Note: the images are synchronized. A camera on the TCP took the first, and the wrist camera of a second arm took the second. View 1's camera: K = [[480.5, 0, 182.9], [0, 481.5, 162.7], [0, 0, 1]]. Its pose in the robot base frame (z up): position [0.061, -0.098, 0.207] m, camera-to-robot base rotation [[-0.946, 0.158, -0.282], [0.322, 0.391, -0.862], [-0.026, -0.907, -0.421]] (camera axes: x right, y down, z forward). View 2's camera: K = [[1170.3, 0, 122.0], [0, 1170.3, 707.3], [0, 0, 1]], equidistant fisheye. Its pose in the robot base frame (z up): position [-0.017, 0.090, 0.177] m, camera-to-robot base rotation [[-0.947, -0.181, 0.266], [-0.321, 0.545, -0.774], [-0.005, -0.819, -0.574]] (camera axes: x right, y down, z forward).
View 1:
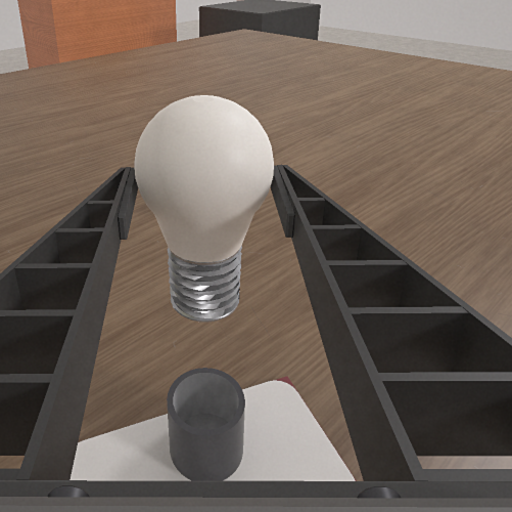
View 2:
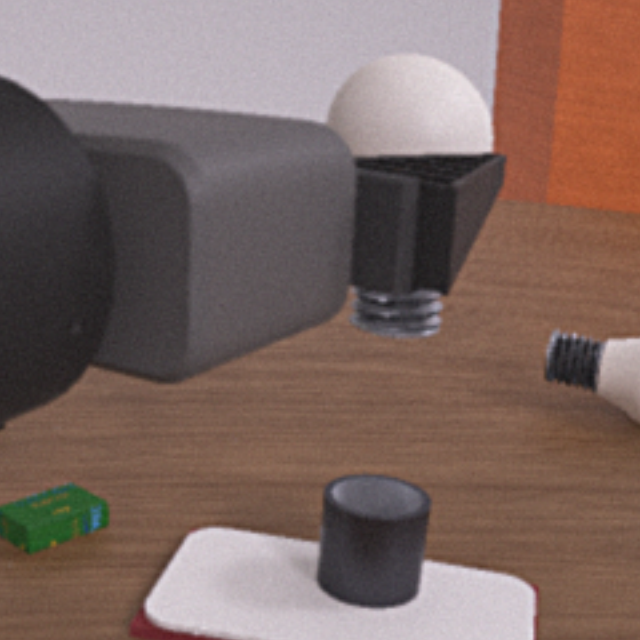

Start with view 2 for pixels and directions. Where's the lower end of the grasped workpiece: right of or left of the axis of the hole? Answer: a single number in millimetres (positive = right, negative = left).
0.1

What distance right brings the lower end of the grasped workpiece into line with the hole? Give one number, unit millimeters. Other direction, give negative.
-0.1
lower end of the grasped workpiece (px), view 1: (204, 299)
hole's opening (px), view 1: (205, 399)
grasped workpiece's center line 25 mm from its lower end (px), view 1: (204, 241)
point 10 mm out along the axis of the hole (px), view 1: (205, 381)
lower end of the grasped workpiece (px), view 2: (394, 326)
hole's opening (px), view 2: (377, 495)
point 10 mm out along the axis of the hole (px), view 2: (380, 464)
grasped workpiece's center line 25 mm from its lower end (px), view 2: (401, 239)
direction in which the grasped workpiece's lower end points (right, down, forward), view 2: [0.00, 0.82, 0.57]
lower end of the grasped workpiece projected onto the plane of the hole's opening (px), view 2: (378, 495)
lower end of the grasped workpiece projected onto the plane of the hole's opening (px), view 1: (205, 398)
